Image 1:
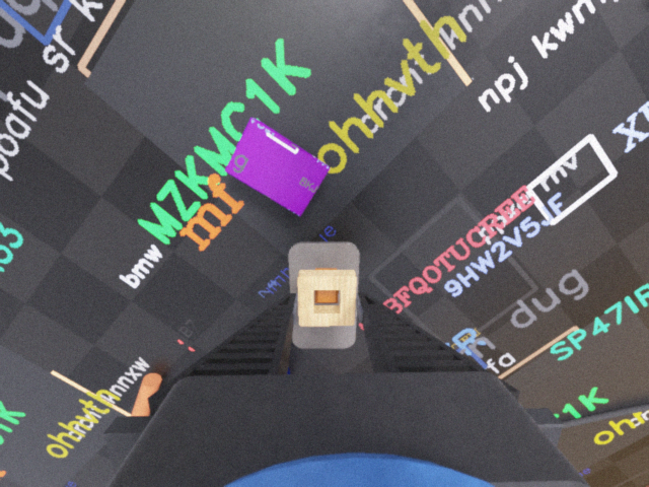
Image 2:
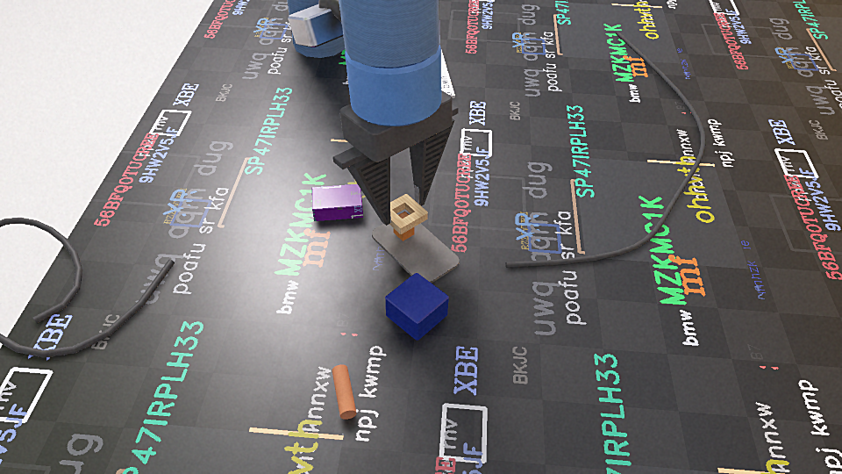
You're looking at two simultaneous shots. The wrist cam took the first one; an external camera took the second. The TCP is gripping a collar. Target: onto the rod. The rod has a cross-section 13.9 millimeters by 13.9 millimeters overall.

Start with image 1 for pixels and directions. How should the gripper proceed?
It's lined up and straight, so guide it straight on.
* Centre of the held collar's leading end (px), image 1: [326, 294]
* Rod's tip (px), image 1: [326, 294]
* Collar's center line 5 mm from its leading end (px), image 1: [326, 298]
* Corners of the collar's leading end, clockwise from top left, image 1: [298, 269], [354, 269], [352, 317], [300, 317]
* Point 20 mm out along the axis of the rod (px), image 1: [327, 314]
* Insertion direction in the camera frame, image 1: [-0.01, -0.34, 0.94]
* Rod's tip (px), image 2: [403, 217]
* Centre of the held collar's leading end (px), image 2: [403, 217]
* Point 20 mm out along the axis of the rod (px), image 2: [403, 201]
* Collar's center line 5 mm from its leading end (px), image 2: [403, 213]
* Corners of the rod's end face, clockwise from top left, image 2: [395, 216], [404, 211], [411, 218], [402, 223]
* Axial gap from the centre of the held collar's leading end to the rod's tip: 0.1 mm
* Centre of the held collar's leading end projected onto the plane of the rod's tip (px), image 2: [403, 217]
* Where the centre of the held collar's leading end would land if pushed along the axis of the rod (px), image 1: [326, 294]
